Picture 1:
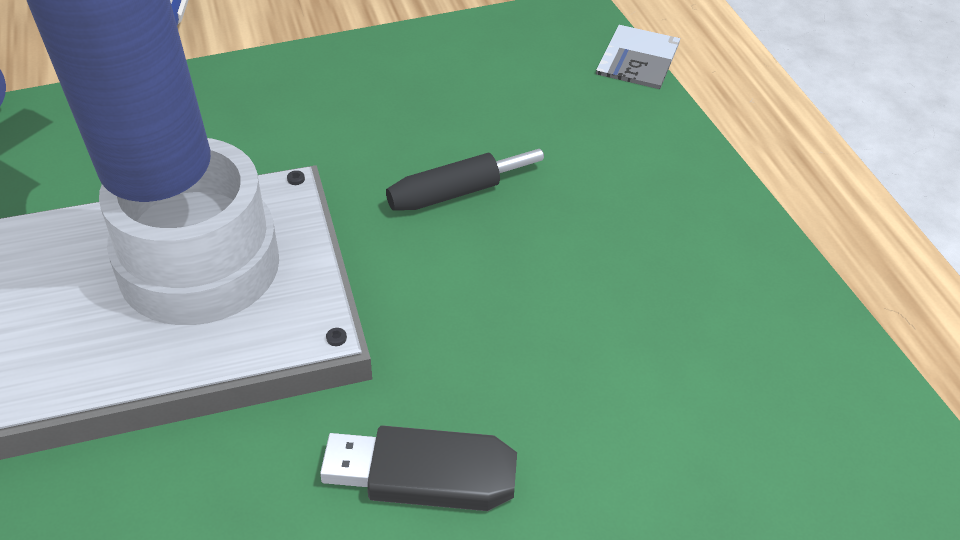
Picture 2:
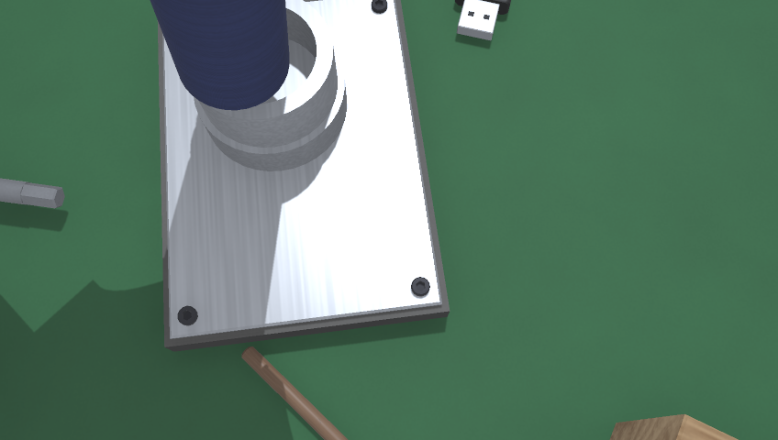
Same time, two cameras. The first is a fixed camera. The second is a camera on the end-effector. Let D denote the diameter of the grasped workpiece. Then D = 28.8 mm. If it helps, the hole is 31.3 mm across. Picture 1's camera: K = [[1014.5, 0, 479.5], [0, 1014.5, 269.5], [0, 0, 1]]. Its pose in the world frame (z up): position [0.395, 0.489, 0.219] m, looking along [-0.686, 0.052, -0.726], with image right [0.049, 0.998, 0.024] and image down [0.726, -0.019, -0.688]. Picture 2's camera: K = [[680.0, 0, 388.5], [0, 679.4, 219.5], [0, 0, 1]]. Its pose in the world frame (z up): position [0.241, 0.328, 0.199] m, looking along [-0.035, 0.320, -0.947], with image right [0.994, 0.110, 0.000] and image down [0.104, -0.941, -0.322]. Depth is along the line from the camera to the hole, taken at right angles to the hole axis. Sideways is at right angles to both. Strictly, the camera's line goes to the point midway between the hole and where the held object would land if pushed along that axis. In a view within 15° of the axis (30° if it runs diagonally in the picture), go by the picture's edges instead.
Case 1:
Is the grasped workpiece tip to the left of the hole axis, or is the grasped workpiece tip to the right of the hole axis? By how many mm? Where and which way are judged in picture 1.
left, 4.4 mm
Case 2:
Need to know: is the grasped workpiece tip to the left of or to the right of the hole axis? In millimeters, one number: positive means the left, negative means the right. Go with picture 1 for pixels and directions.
4.4
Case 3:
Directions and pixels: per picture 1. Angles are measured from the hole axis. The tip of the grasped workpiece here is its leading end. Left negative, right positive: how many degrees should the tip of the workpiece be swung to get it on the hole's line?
-2.3°
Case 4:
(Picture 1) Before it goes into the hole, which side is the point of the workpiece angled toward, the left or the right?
It's angled toward the right.
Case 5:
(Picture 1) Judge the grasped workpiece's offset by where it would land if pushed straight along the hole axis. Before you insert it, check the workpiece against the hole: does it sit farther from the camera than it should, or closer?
Farther
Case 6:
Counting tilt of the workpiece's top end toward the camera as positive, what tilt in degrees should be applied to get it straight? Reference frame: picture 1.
-5.4°
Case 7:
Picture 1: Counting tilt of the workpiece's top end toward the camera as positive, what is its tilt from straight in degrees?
5.4°
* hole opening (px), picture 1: (179, 186)
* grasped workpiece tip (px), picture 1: (154, 160)
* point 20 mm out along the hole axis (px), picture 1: (163, 125)
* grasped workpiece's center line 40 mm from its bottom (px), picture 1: (113, 37)
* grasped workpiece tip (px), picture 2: (233, 60)
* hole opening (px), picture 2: (258, 52)
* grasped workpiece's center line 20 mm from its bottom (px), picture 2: (223, 14)
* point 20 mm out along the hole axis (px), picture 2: (243, 6)
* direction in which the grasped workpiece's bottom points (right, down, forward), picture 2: [-0.10, 0.30, 0.95]
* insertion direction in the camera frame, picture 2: [0.00, 0.32, 0.95]
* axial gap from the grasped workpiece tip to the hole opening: 5.1 mm
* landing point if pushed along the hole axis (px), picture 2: (237, 70)
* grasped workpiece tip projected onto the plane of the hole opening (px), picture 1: (158, 174)
